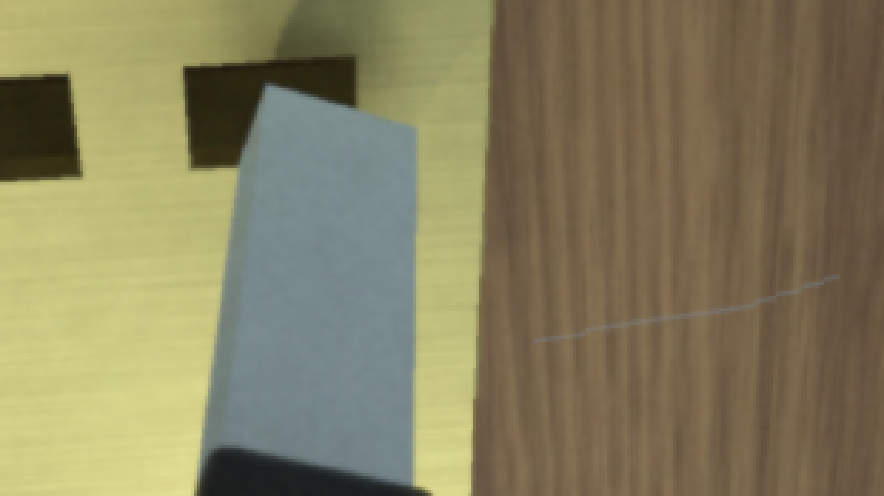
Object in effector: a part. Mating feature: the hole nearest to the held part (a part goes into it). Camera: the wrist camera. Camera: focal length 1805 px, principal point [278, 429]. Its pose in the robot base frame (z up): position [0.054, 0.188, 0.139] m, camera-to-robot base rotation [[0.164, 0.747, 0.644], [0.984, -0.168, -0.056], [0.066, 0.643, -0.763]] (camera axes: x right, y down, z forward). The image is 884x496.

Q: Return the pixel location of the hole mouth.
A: [272, 113]

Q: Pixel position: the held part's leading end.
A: [327, 146]

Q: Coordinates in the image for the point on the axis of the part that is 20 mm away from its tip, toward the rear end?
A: [313, 331]

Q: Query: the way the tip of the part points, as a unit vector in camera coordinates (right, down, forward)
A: [0.06, -0.68, 0.73]

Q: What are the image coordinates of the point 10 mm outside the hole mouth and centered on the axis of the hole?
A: [281, 189]

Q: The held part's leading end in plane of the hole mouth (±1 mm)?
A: no

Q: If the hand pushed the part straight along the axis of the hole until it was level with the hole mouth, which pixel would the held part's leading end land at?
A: [321, 110]

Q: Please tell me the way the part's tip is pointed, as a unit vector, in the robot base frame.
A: [-0.03, 0.13, -0.99]

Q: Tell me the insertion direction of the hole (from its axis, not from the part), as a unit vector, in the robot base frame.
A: [0.00, 0.00, -1.00]

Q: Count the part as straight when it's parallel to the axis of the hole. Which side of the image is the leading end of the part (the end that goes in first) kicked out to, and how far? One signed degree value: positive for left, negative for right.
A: -8°

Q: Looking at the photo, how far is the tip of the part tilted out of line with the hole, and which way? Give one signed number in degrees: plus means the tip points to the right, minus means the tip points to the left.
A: 8°

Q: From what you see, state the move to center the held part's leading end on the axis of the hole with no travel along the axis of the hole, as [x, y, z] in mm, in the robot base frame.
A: [-0.4, -3.5, 0.0]

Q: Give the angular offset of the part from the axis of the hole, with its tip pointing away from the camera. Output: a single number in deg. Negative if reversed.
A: -2

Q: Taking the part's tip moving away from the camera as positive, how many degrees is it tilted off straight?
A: -2°

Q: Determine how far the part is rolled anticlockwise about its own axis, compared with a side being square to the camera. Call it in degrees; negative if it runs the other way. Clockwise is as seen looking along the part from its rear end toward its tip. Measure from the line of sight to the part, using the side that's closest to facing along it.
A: -14

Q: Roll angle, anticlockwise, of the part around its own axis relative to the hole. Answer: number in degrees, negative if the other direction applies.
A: -19

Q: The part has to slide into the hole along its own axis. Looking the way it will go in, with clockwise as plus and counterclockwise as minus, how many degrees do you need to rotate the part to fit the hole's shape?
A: -19°

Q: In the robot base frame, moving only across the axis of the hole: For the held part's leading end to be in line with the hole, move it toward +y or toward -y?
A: -y

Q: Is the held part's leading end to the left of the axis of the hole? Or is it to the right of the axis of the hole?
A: right

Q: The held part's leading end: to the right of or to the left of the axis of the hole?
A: right

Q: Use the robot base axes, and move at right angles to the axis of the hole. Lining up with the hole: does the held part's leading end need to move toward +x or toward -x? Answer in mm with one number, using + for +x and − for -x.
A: -0.4
